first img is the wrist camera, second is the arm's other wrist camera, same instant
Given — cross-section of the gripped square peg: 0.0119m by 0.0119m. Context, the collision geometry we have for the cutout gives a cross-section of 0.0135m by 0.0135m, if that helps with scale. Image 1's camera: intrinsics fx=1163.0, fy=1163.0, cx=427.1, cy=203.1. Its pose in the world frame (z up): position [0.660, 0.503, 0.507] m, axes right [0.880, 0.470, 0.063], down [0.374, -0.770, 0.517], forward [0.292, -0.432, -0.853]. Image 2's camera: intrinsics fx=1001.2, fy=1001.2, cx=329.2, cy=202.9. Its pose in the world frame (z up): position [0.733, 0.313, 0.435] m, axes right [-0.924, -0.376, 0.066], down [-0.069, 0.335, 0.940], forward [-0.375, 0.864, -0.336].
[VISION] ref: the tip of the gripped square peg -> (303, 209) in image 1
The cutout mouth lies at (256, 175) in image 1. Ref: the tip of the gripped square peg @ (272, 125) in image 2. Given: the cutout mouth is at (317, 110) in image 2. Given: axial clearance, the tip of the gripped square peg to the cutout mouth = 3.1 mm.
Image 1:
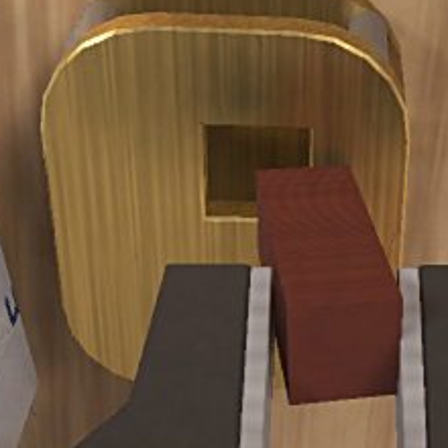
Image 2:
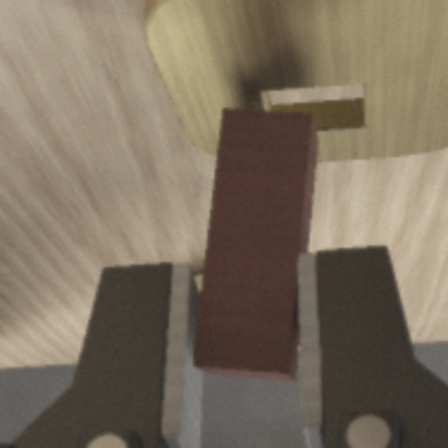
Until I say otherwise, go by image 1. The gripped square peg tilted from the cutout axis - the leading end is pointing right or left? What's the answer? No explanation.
left

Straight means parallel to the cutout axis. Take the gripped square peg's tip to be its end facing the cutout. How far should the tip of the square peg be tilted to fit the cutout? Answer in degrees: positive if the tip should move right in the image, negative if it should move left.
+9°

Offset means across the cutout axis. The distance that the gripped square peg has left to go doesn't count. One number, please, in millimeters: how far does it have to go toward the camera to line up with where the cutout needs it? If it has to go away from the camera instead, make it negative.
+2.7 mm

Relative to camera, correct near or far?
Near

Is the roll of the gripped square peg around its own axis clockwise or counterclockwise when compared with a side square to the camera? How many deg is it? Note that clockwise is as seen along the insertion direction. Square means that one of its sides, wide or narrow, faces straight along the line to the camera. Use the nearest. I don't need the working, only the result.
14° clockwise

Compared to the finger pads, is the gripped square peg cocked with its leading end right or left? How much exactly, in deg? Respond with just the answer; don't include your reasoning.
9° left

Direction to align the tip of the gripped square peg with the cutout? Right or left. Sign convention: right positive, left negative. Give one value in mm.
-6.3

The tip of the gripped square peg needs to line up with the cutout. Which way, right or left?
left

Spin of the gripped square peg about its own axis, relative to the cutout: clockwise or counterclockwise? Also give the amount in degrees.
1° counterclockwise

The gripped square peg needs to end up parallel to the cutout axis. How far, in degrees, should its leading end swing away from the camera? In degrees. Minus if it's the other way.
-6

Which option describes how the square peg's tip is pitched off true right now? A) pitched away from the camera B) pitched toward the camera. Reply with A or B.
A
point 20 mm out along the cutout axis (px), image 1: (245, 261)
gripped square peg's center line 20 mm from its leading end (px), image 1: (326, 286)
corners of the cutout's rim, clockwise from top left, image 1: (201, 126), (310, 130), (308, 220), (205, 218)
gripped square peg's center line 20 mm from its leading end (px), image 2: (257, 269)
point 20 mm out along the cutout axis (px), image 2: (326, 246)
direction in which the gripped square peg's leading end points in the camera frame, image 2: [0.09, -0.97, 0.24]
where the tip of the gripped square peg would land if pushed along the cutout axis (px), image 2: (271, 104)
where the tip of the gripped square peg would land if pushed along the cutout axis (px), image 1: (304, 197)

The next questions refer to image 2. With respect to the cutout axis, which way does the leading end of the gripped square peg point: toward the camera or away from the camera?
toward

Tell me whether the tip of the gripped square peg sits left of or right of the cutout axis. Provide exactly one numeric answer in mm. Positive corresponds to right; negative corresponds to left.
-6.2
